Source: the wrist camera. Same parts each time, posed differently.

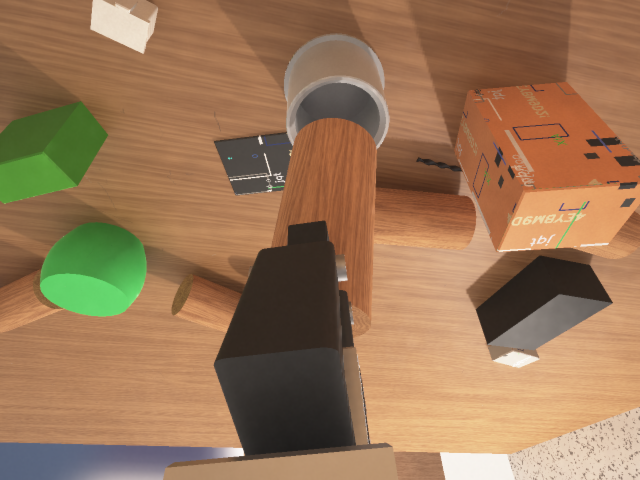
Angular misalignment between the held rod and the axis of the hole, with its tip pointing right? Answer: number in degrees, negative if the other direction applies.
8.0

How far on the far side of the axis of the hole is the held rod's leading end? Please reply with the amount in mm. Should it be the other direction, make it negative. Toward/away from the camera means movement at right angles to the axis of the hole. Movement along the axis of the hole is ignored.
1.9

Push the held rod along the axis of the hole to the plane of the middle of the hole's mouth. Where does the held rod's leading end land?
[333, 131]

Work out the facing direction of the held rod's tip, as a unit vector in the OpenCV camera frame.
[0.11, -0.82, 0.56]

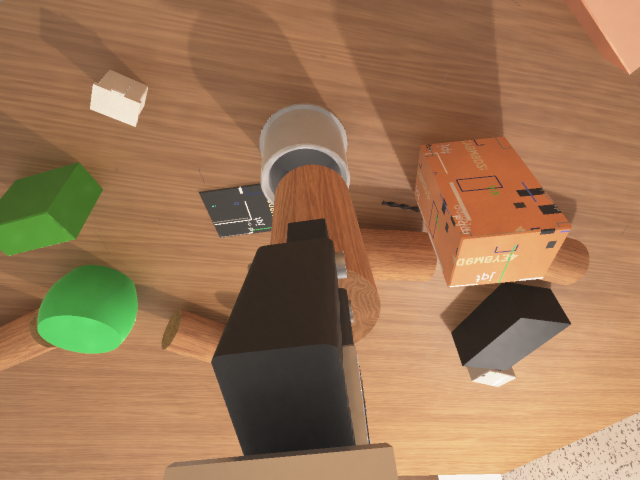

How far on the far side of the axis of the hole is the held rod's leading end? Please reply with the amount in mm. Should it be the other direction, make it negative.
-3.7

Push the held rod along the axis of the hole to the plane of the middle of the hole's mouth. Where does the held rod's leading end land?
[310, 176]

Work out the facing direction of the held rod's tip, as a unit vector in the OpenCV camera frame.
[-0.06, -0.54, 0.84]

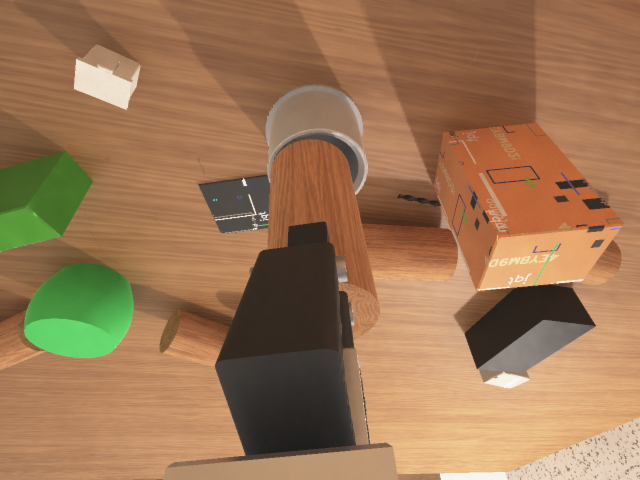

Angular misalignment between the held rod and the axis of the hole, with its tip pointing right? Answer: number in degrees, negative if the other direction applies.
-0.8

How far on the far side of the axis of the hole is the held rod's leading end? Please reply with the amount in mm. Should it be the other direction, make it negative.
-2.0

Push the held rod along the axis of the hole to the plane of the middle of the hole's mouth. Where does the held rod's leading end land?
[310, 170]

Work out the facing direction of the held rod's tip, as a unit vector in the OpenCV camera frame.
[-0.07, -0.71, 0.70]

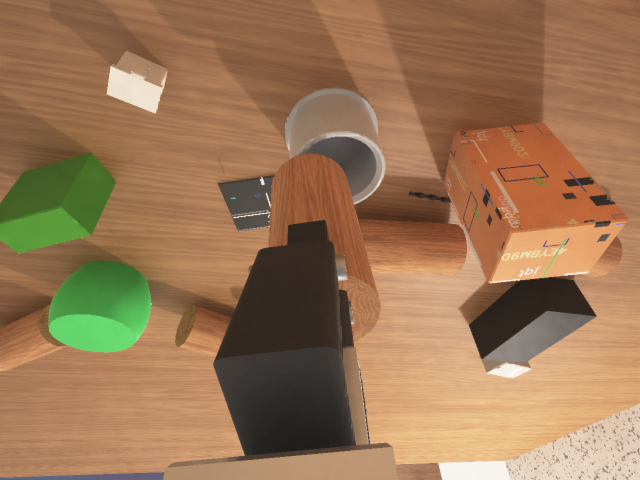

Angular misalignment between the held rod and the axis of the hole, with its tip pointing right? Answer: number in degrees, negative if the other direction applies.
-1.3

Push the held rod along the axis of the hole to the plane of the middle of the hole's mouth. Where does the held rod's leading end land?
[309, 175]

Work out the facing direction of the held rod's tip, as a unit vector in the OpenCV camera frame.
[-0.07, -0.62, 0.78]

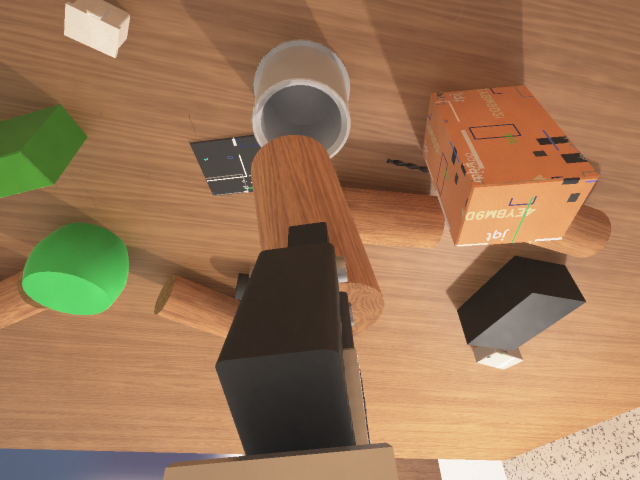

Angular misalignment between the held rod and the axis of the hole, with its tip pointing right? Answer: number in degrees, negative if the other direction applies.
-10.5

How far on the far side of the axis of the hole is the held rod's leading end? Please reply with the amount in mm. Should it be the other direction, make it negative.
6.4

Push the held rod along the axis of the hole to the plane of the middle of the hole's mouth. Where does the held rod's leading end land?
[292, 140]

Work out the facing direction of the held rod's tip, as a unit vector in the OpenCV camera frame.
[-0.20, -0.72, 0.66]

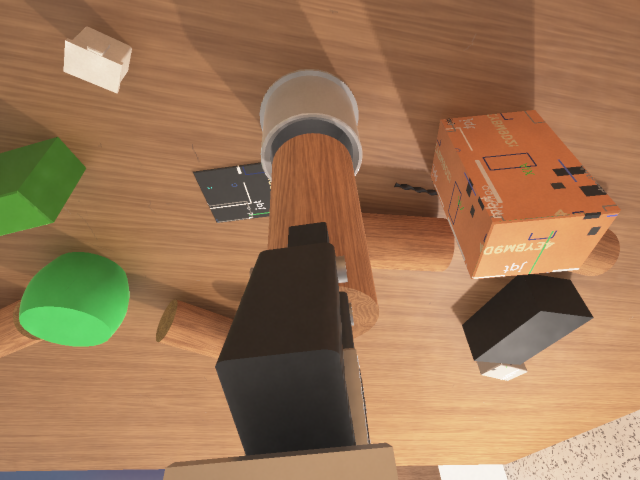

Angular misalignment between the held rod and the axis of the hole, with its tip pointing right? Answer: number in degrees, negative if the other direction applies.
0.0

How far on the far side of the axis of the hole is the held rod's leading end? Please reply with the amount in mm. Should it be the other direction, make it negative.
0.0

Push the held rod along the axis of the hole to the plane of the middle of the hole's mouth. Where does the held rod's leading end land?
[311, 160]

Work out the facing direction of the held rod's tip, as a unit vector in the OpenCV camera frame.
[-0.05, -0.74, 0.67]

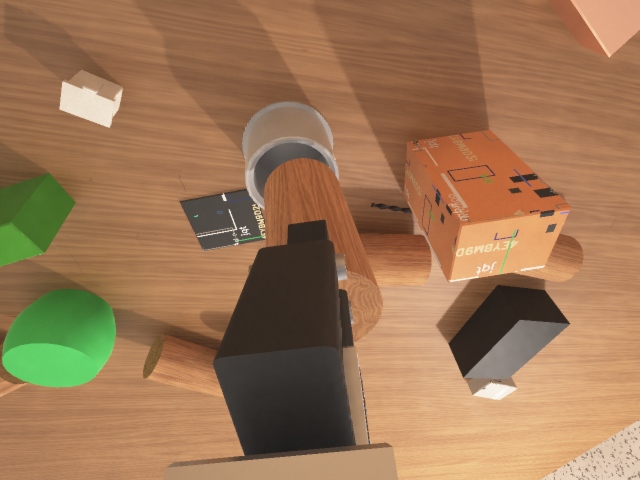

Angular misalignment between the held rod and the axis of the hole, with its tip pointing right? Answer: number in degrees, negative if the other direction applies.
-1.0

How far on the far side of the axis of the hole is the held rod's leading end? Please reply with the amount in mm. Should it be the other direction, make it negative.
-0.3

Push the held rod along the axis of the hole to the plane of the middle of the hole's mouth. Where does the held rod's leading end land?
[300, 178]

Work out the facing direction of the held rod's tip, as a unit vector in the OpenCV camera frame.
[-0.13, -0.59, 0.80]

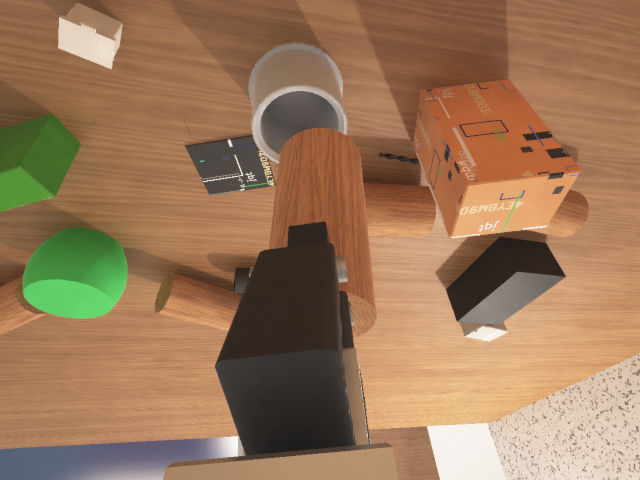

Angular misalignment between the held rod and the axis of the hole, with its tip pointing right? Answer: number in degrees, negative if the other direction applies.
5.5

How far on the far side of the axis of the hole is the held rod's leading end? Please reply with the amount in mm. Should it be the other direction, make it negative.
-0.5

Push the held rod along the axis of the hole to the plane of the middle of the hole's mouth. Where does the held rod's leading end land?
[315, 127]

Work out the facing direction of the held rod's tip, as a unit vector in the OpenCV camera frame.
[0.01, -0.77, 0.64]
